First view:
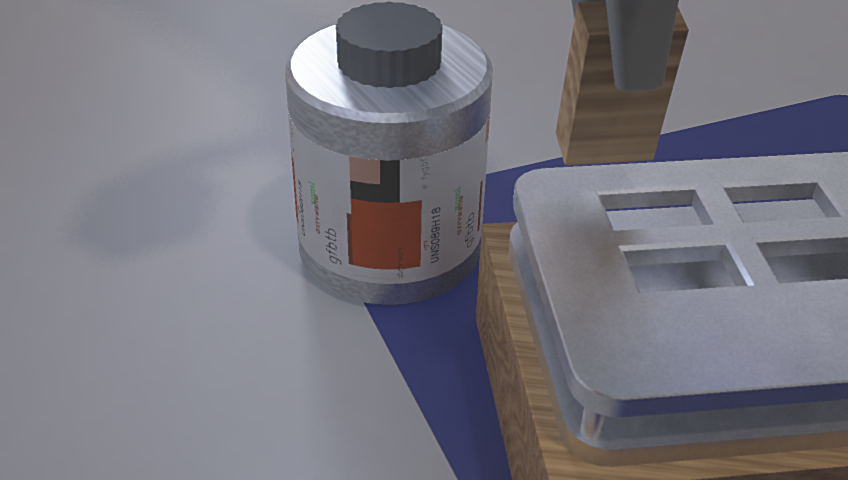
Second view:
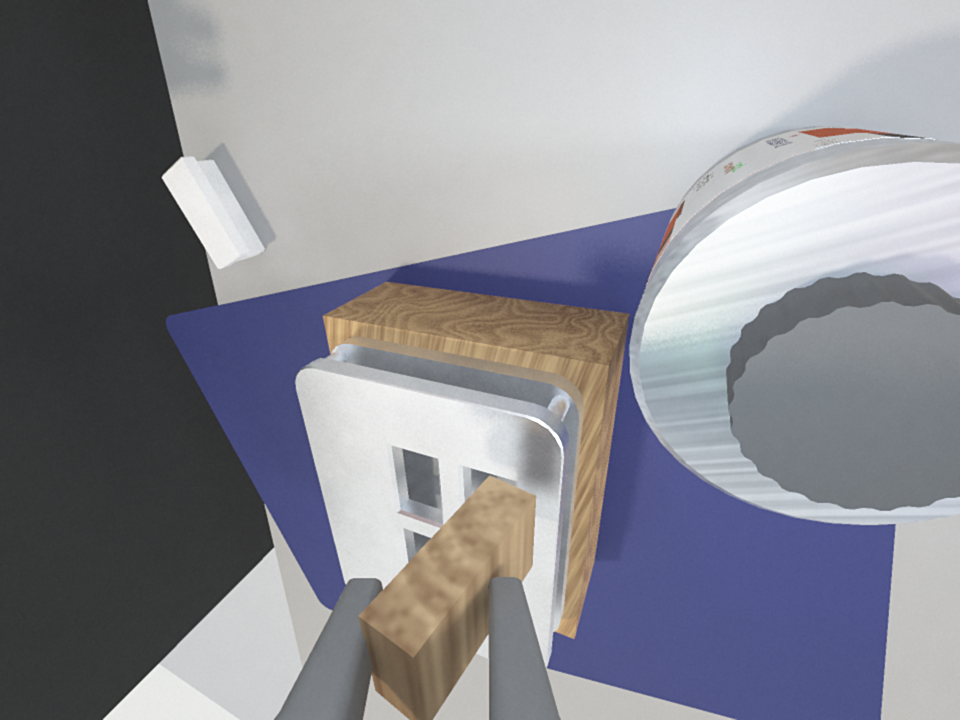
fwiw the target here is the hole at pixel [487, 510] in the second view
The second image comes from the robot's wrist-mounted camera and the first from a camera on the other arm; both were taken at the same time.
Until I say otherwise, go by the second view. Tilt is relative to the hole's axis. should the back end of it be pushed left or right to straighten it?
right

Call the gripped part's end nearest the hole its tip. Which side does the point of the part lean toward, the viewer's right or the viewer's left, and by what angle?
The viewer's right, 10°

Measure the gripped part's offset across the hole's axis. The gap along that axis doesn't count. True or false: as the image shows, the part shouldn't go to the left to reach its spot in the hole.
False

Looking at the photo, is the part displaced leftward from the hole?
No

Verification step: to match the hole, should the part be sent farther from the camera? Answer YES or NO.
YES

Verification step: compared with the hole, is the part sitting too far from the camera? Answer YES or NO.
NO
